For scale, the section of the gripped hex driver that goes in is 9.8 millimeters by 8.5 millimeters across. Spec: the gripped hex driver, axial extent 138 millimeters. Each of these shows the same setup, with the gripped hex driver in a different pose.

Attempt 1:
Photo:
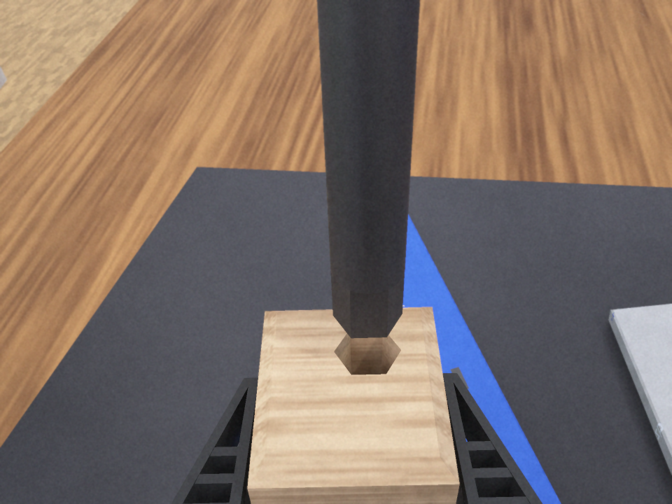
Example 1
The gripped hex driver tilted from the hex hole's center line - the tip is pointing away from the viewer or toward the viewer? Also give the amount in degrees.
0°
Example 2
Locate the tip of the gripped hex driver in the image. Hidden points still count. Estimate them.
(367, 317)
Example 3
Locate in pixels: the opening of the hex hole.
(367, 350)
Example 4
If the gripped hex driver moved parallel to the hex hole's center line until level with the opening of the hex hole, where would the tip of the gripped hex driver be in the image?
(367, 350)
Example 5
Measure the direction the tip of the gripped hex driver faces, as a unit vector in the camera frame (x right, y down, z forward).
[0.03, 0.74, 0.68]
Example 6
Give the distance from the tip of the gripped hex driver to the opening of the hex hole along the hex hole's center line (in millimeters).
7.5 mm

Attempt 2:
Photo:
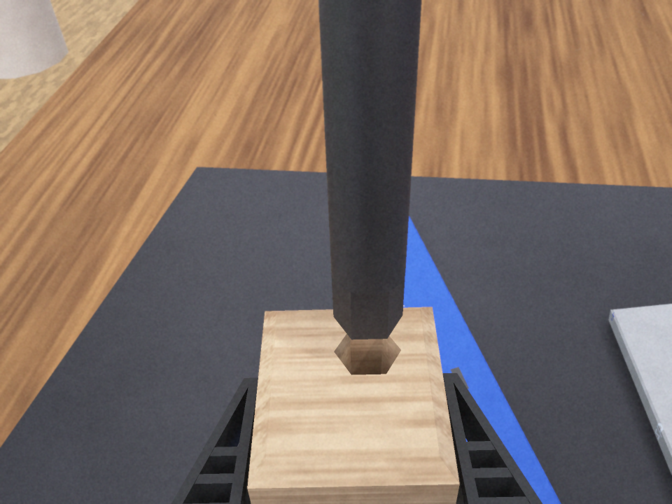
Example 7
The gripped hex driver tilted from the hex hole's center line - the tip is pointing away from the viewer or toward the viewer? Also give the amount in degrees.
0°
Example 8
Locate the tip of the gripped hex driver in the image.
(368, 318)
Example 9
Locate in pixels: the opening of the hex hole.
(367, 350)
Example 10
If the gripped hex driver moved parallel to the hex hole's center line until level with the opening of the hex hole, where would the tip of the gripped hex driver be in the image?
(368, 350)
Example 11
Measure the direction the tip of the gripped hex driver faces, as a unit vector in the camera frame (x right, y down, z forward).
[0.03, 0.73, 0.68]
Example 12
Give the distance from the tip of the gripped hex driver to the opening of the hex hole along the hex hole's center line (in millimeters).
7.2 mm

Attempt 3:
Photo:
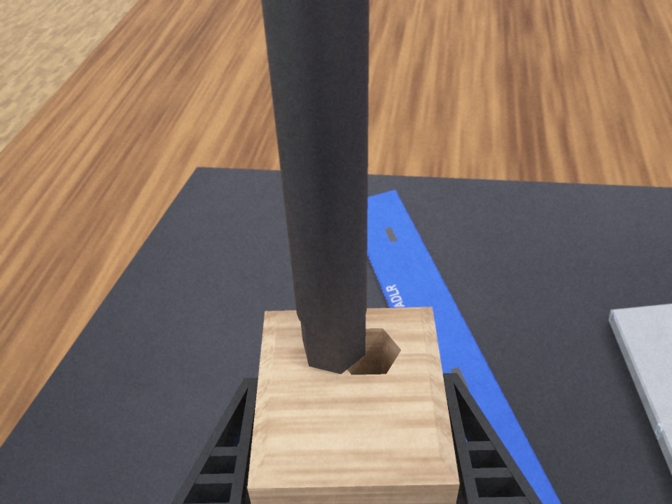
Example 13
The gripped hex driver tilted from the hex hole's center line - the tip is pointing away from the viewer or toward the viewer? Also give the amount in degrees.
Away, 3°
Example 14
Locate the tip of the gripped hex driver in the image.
(333, 349)
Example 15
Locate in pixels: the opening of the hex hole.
(367, 350)
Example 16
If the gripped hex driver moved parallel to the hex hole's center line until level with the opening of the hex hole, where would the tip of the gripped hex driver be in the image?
(333, 351)
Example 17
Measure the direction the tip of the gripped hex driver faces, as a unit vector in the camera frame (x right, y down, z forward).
[0.03, 0.70, 0.72]
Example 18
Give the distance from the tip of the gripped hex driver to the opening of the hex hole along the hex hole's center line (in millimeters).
0.4 mm

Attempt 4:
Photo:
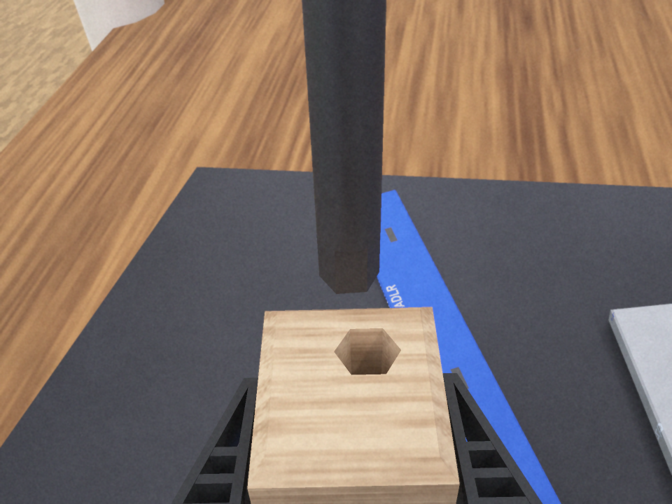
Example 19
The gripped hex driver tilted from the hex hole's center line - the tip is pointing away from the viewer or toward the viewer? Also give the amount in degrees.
0°
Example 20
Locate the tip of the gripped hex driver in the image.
(349, 276)
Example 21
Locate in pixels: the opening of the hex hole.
(367, 350)
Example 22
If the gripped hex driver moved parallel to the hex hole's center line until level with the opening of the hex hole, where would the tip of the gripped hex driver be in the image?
(349, 284)
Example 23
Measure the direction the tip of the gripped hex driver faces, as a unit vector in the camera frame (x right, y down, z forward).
[0.03, 0.73, 0.68]
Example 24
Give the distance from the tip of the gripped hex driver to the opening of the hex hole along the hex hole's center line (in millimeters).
1.9 mm

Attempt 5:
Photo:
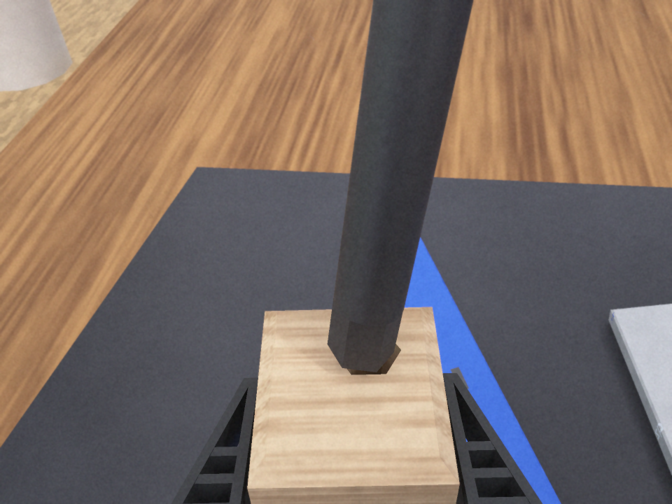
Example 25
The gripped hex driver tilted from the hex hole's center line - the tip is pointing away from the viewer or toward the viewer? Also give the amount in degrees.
Toward, 5°
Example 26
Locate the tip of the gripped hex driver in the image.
(360, 351)
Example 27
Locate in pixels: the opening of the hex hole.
(367, 350)
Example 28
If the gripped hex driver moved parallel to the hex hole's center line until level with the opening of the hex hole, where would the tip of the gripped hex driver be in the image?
(360, 357)
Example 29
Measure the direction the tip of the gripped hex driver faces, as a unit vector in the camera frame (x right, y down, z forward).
[-0.10, 0.78, 0.61]
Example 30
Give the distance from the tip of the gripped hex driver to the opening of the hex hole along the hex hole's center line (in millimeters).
1.5 mm
